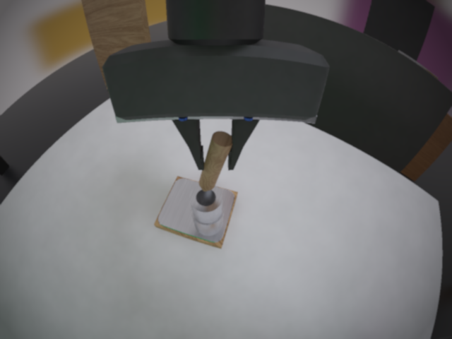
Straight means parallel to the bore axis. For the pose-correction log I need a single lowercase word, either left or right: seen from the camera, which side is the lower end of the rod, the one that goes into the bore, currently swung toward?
left

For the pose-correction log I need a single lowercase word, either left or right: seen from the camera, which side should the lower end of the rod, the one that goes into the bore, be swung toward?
right

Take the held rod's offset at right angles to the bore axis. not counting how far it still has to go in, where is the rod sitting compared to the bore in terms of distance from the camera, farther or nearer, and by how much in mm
farther, 5 mm
